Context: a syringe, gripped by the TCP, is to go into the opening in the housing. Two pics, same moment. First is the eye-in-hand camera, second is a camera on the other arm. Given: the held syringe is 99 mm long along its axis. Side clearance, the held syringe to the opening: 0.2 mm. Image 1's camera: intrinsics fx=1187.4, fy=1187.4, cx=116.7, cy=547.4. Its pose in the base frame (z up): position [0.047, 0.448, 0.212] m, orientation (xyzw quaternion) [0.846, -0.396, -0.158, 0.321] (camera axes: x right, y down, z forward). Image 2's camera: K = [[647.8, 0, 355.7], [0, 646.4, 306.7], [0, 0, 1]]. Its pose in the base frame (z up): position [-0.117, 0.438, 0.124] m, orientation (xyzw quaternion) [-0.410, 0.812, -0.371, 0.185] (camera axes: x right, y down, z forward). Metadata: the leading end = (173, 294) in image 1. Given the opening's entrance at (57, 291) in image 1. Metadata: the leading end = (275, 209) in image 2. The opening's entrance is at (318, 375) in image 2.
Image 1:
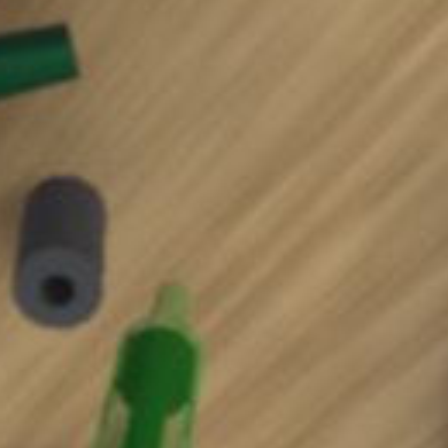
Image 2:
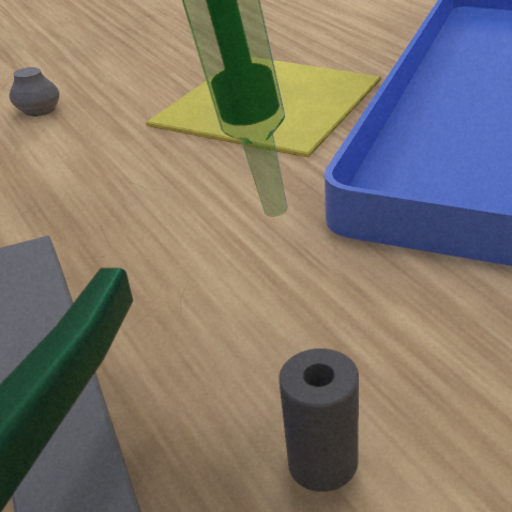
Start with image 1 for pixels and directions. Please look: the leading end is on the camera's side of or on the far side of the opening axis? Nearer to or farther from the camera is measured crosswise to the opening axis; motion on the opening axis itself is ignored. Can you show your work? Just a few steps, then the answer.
Image 1: leading end at (173, 294), opening at (57, 291)
Image 2: leading end at (275, 209), opening at (318, 375)
Let g be the gap along the axis, d the offset away from image 1's camera, and s the offset to the right in image 1
s ≈ 18.7 mm
In image 1 it looks -1.4 mm out along the axis: 0.5 g + 0.86 d - 0.08 s = -1.4
In image 2 it looks 33.4 mm out along the axis: 0.68 g - 0.25 d + 0.68 s = 33.4
Solving: g = 25.1 mm, d = -14.5 mm
Answer: Camera's side
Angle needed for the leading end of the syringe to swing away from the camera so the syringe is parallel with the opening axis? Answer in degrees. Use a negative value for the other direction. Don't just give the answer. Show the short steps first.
If it were straight, the syringe would be seen about 30° from end-on
It's seen about 24° from end-on
Its back end leans 30 - 24 = 6° towards the camera, so its leading end points away from the camera
Answer: -6
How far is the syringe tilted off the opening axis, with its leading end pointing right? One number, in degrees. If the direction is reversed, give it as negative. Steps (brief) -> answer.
Leading end at (173, 294)
30 mm back along its center line: (153, 390)
If it were straight, that would be at (178, 411)
The difference has a component of 26.4 px left
At about 7.67 px/mm, that's 26.4 / 7.67 = 3.4 mm
Its back end leans asin(3.4 / 30) = 7° that way, so its leading end points right
Answer: 7
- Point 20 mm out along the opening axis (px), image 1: (51, 354)
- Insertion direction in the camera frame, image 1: [0.01, -0.67, 0.74]
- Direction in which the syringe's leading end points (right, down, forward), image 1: [0.12, -0.59, 0.80]
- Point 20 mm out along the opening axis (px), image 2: (315, 298)
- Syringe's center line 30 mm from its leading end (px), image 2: (238, 65)
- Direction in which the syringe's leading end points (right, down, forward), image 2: [0.12, 0.69, 0.71]
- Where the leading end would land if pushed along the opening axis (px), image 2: (284, 303)
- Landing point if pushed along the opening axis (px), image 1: (170, 218)
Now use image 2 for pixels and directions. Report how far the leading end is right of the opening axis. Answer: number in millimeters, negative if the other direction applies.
-6.1
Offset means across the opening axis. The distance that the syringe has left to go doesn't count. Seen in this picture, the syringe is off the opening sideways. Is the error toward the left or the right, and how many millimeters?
Toward the left, 6.1 mm
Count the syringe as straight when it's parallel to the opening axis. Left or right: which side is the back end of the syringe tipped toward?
Left
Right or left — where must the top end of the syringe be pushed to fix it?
It must be pushed to the right.
